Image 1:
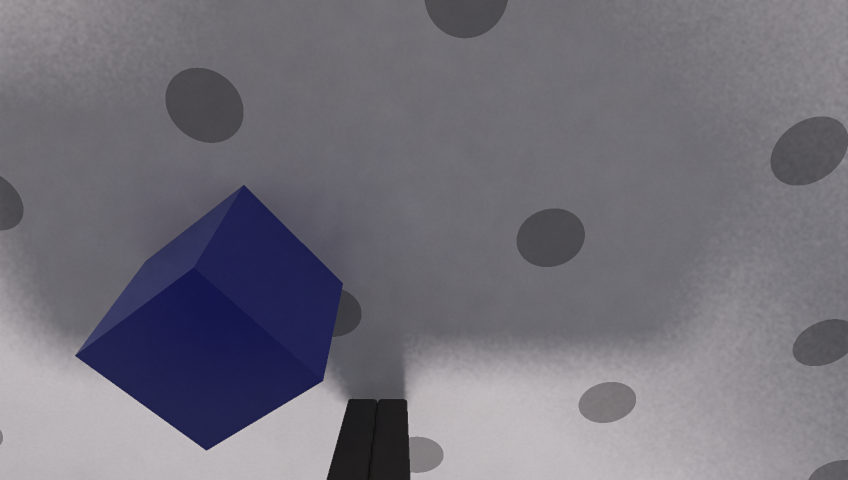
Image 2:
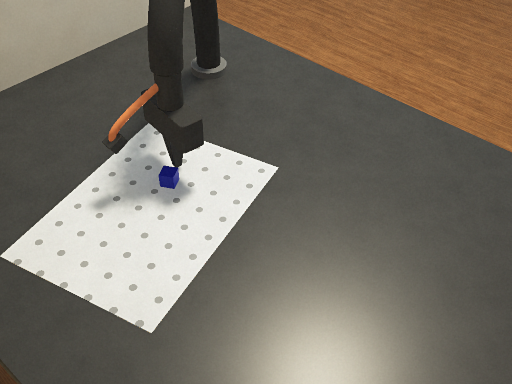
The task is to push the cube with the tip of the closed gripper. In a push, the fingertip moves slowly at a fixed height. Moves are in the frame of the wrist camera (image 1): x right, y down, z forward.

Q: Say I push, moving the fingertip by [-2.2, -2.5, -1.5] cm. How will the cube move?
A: It slides along with almost no turn.

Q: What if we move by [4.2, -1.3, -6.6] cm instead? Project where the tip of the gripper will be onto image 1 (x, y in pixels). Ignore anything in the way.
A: [659, 463]
